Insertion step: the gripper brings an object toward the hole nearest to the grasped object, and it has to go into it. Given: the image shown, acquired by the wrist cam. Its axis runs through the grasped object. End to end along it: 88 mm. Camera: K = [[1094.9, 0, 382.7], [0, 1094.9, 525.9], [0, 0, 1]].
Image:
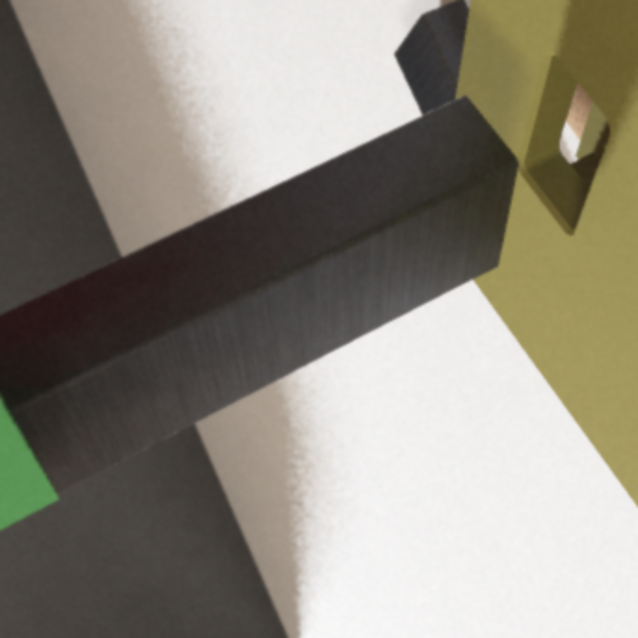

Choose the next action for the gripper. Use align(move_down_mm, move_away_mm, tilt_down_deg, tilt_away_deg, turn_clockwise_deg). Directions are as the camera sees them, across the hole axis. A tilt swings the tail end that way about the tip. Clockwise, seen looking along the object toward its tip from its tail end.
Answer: align(0.3, 0.3, 0, 0, 3)

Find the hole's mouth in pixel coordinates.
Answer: (560, 149)

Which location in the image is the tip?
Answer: (481, 186)

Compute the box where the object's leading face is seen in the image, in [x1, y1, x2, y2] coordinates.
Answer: [449, 92, 519, 269]

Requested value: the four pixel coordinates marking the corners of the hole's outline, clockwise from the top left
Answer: (548, 52), (608, 126), (569, 234), (519, 168)

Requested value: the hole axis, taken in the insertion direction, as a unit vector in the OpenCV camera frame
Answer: [0.85, -0.48, 0.21]

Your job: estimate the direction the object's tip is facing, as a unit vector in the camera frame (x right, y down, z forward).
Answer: [0.85, -0.48, 0.21]

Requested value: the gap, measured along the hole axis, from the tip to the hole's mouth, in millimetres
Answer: 12.1 mm

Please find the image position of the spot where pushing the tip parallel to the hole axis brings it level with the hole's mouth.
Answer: (560, 146)
